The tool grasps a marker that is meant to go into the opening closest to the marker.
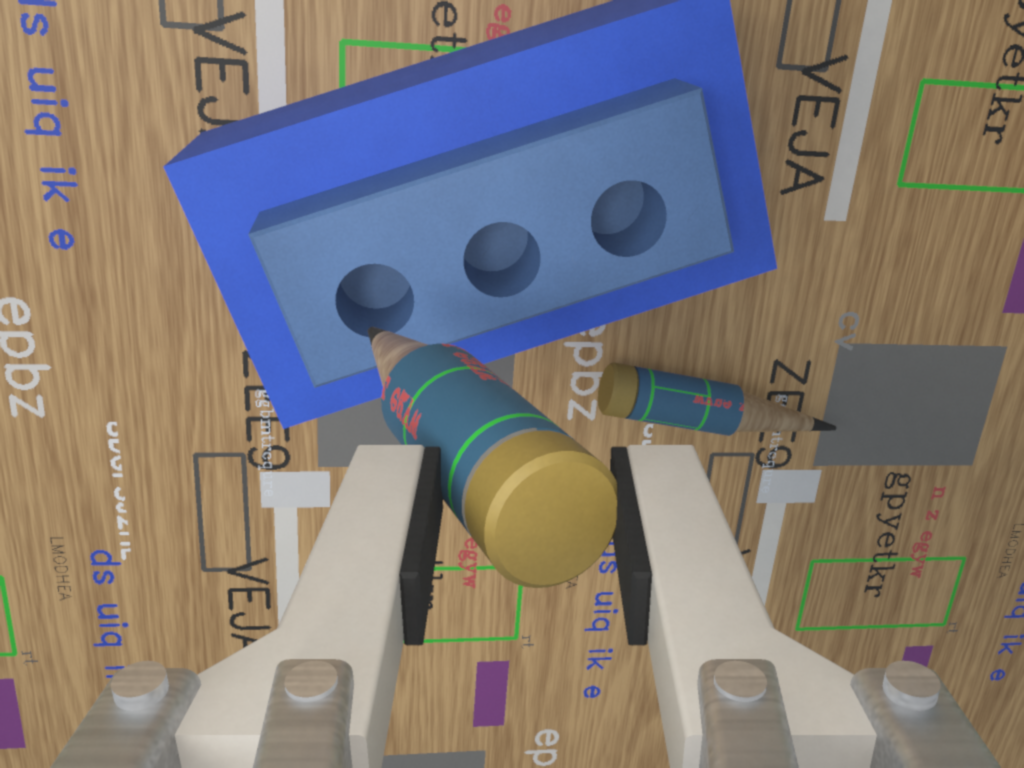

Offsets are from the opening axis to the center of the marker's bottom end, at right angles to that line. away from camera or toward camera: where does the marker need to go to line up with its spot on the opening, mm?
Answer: away from camera, 6 mm
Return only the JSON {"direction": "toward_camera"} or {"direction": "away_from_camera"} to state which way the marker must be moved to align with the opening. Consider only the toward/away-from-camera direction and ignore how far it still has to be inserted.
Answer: {"direction": "away_from_camera"}
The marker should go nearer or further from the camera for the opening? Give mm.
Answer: Further, 6 mm.
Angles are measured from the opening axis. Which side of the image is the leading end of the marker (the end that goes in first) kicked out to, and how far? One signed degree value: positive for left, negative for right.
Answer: 15°
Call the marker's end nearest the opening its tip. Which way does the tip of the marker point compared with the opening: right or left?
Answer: Left
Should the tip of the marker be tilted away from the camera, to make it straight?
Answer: No
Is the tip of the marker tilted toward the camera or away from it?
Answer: away
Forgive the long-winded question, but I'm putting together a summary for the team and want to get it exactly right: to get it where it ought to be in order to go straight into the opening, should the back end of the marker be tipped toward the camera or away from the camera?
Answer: Away
